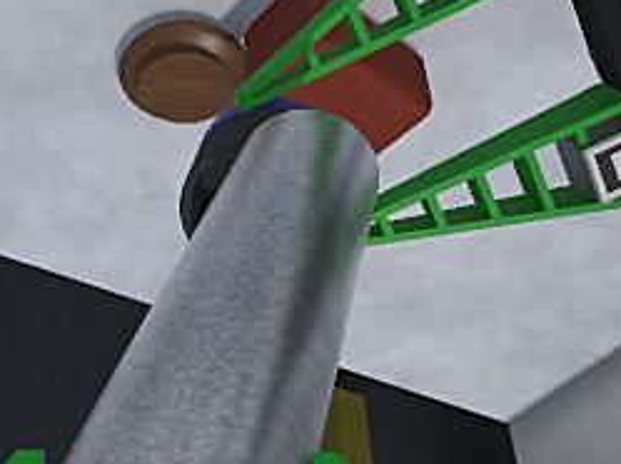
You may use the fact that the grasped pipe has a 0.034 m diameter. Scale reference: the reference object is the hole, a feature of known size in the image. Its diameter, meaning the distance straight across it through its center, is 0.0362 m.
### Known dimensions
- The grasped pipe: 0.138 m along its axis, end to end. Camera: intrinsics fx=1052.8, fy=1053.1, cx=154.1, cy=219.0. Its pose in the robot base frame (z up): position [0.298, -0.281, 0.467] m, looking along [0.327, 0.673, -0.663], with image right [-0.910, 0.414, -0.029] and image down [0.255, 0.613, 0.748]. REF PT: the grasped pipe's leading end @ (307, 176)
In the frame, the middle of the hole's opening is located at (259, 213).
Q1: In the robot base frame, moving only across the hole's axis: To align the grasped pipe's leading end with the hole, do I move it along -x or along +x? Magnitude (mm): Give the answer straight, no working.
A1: +x, 15.5 mm

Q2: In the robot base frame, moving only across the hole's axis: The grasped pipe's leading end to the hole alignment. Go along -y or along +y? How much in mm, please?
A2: +y, 7.2 mm

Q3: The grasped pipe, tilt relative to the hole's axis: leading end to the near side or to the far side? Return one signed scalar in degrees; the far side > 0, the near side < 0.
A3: 0
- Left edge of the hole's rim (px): (189, 199)
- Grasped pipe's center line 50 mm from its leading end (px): (271, 270)
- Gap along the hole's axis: 4.3 mm

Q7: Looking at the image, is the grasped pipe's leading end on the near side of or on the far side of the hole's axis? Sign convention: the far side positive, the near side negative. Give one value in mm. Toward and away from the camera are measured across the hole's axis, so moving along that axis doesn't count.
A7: -14.5

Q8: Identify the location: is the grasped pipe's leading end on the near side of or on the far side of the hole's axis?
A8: Near side

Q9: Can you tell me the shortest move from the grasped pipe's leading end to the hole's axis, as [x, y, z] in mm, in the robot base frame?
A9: [15.5, 7.2, 3.2]
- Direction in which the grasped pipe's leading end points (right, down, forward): [0.27, -0.41, 0.87]
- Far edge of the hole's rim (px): (247, 274)
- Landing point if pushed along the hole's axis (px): (308, 169)

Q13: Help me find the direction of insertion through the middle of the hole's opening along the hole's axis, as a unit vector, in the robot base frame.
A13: [0.00, 0.41, -0.91]
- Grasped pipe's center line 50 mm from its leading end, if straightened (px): (290, 276)

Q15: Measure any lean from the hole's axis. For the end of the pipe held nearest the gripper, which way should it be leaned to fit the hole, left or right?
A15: right

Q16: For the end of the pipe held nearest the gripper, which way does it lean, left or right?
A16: left
